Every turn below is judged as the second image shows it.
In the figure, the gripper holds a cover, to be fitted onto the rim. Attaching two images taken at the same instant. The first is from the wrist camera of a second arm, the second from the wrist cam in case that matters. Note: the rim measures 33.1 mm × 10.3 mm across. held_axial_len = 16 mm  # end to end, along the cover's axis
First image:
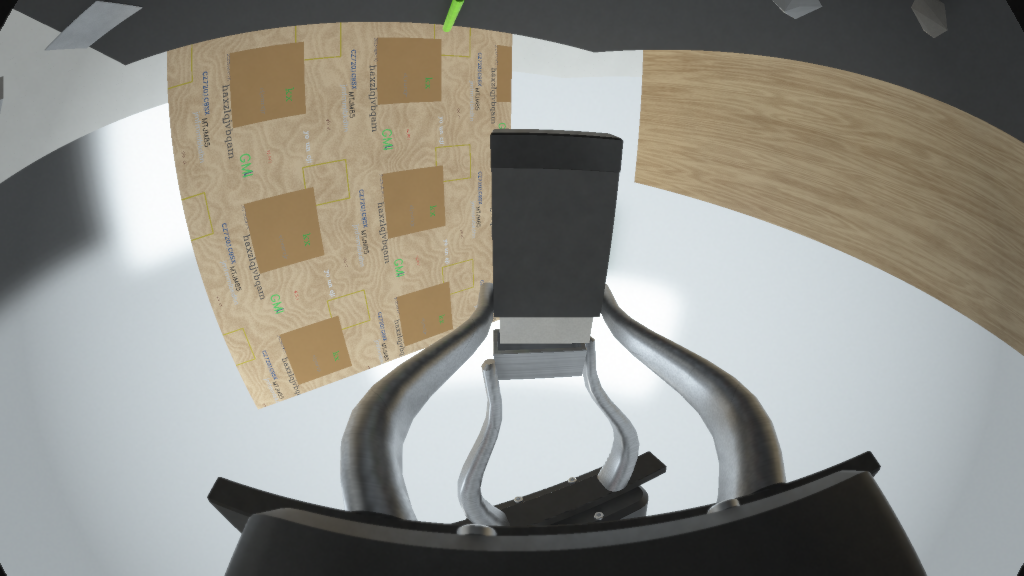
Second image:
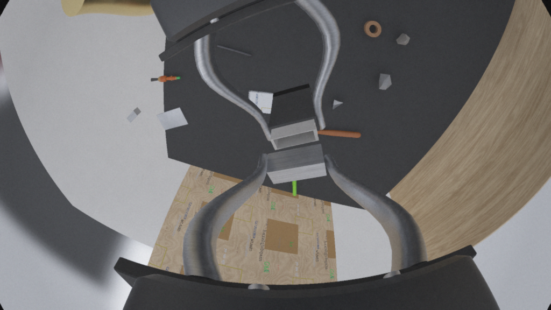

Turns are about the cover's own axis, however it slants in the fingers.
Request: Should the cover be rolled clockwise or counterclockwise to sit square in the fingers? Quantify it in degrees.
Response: 17 degrees clockwise
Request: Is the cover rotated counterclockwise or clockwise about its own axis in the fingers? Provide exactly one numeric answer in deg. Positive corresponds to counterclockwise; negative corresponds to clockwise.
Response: 17
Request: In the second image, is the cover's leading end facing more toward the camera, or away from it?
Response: Away
